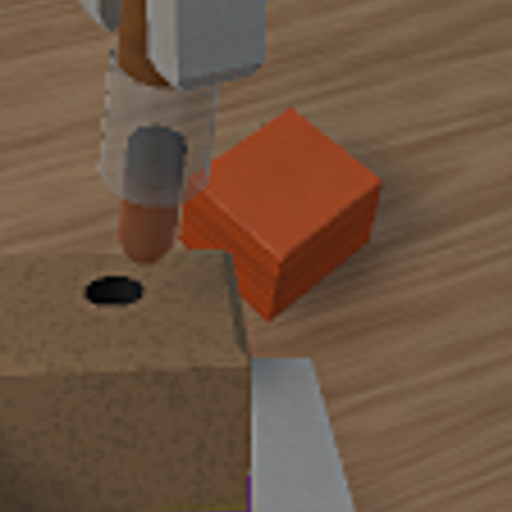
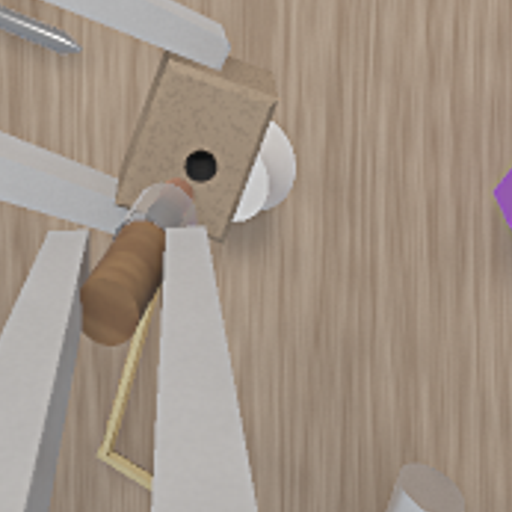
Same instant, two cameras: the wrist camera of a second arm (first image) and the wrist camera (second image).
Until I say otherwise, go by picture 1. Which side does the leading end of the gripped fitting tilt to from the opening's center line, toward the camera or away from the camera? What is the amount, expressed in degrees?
Away, 14°
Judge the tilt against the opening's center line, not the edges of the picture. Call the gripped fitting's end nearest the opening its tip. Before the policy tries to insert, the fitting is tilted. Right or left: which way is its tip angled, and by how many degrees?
Left, 5 degrees
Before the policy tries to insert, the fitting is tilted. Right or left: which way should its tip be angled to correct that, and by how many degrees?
Right, 5 degrees
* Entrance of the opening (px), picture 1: (114, 291)
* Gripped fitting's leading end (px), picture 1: (144, 252)
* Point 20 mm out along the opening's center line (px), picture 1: (116, 101)
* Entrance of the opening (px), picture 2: (200, 166)
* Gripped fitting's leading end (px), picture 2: (181, 189)
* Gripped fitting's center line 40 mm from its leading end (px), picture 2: (108, 308)
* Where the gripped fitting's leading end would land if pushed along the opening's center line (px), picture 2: (181, 175)
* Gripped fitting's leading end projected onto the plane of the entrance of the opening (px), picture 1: (143, 303)
